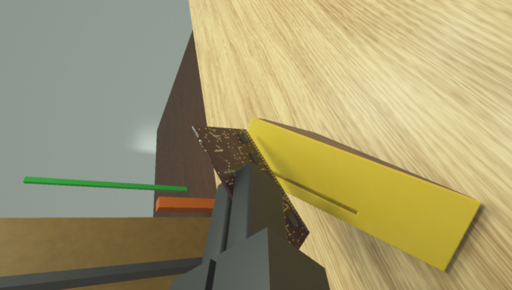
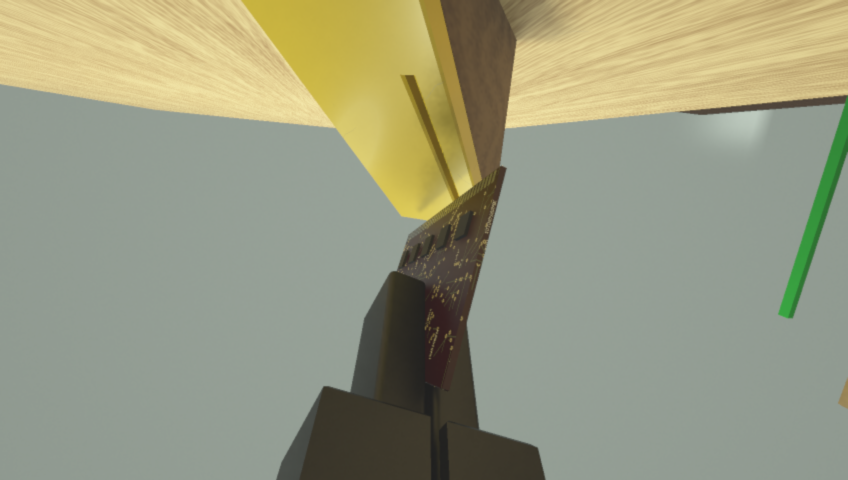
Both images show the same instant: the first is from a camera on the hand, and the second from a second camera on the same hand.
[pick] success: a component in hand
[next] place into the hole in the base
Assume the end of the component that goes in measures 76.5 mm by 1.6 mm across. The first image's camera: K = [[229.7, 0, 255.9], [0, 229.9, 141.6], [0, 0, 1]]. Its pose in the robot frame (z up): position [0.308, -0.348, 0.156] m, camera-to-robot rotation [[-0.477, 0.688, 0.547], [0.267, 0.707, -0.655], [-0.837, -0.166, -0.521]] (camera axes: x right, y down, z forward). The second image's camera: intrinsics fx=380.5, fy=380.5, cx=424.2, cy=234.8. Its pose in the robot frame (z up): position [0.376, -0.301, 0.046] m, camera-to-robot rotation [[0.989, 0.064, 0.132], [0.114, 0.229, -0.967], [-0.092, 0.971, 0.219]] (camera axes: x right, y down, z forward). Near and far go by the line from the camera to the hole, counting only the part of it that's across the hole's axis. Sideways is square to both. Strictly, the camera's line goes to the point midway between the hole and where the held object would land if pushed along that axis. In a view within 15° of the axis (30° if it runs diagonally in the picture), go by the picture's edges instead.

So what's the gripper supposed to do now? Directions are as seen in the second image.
Roll the component 35° counterclockwise, as seen from its back end. Move the component 3.7 mm left and 12.0 mm closer to the camera. Then slide it straight in.
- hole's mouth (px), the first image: (296, 184)
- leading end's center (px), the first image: (275, 178)
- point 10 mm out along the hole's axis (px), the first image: (291, 187)
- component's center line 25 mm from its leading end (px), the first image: (258, 185)
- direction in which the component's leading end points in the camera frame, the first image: [0.44, -0.02, 0.90]
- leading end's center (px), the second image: (444, 209)
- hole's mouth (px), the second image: (444, 168)
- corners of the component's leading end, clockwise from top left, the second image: (410, 233), (498, 167), (503, 169), (413, 234)
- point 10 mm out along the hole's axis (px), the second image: (435, 197)
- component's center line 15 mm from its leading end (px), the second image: (431, 250)
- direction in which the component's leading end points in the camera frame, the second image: [0.29, -0.90, 0.32]
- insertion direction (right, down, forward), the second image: [0.26, -0.92, 0.30]
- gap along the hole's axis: 8.4 mm
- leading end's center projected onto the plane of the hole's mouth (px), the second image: (450, 187)
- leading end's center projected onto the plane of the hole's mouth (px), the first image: (280, 176)
